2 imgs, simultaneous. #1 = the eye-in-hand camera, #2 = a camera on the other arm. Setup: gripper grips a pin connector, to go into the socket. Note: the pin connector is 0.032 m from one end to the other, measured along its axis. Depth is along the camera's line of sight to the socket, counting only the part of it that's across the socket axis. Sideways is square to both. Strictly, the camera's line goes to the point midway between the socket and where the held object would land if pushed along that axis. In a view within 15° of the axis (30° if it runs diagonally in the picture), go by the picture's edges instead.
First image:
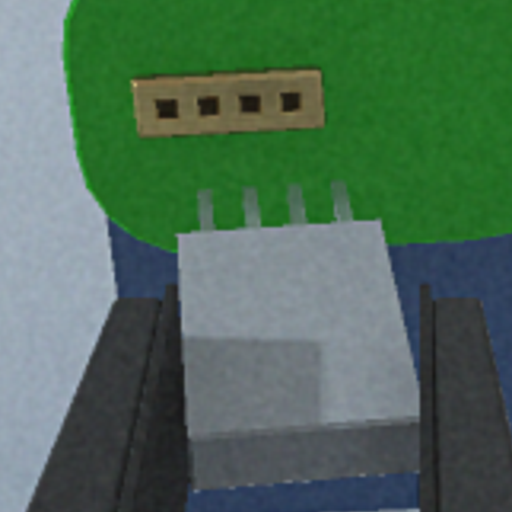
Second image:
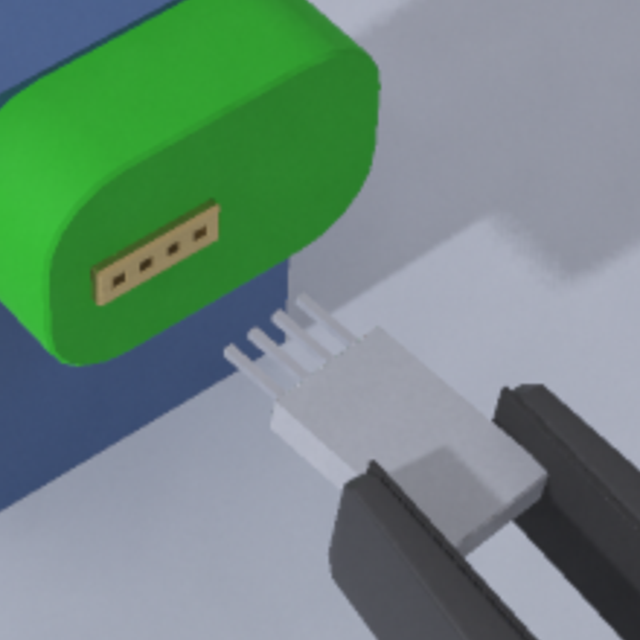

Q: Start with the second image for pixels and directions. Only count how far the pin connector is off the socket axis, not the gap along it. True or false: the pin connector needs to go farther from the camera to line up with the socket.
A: False

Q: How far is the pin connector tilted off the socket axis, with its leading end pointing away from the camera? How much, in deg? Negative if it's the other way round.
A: -8

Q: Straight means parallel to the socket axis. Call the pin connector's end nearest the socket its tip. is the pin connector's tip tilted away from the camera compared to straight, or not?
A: no

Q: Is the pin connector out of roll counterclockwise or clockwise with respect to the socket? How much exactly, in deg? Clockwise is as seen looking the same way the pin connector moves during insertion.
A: 3 degrees clockwise

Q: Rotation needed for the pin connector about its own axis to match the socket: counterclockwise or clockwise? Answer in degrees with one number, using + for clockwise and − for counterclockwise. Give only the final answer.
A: -3

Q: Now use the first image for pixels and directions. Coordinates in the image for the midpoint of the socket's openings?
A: [228, 106]

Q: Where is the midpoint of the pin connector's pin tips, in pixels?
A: [271, 191]

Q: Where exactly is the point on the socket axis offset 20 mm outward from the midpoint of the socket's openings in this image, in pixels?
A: [208, 214]

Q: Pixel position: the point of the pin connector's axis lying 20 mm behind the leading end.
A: [292, 340]

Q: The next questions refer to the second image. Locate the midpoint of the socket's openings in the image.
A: [161, 257]

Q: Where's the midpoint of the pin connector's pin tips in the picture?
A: [263, 323]

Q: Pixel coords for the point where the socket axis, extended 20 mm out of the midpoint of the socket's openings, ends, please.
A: [281, 376]

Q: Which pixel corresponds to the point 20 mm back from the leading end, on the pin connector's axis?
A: [404, 445]

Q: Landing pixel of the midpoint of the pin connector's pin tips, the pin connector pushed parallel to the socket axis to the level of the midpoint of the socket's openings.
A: [192, 253]

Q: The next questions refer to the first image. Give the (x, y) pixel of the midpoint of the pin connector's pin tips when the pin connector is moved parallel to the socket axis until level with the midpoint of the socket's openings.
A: [279, 127]

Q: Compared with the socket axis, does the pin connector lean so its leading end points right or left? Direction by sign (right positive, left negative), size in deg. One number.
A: -8

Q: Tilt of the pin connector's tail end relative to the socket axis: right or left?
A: right
